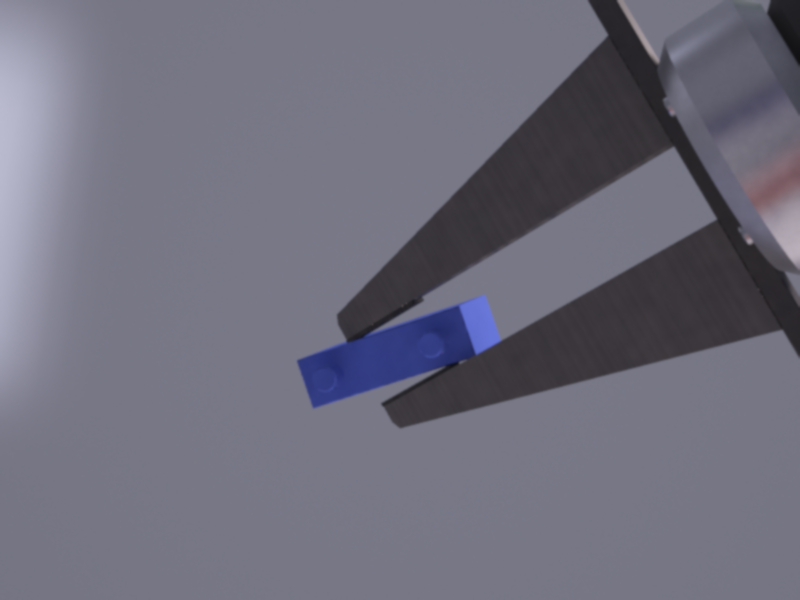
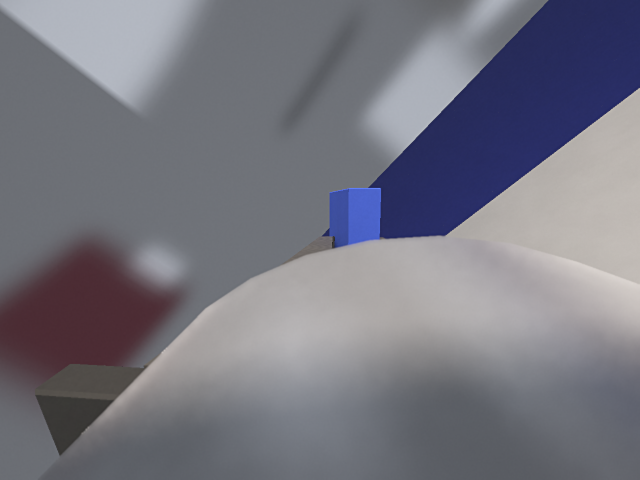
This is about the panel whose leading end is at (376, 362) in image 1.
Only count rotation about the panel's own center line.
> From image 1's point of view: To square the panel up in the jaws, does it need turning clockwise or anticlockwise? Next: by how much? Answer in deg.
11° anticlockwise
